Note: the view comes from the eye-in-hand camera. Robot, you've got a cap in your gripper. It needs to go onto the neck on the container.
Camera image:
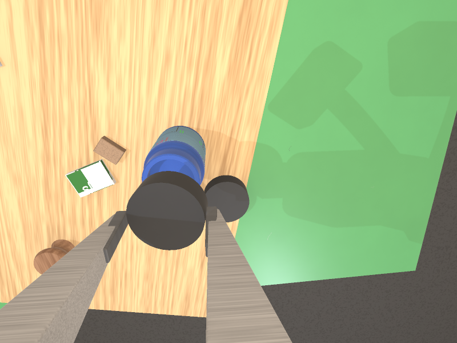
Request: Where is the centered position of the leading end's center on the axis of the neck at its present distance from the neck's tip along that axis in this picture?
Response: [165, 199]
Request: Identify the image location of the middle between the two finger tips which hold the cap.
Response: [167, 214]
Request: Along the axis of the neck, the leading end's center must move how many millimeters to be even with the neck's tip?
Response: 26.2 mm
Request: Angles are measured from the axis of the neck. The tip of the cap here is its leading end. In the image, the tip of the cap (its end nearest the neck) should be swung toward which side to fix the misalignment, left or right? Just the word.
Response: left
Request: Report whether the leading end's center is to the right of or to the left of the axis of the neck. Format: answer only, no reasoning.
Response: Right
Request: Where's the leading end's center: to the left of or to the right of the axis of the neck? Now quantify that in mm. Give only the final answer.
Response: Right, 4.9 mm
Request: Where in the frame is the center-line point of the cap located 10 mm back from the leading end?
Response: [168, 212]
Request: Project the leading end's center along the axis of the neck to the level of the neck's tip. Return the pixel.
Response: [176, 185]
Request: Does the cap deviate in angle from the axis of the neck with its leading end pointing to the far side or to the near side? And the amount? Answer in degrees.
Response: Near side, 3 degrees
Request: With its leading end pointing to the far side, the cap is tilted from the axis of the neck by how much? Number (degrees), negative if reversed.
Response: -3
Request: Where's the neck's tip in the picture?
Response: [170, 181]
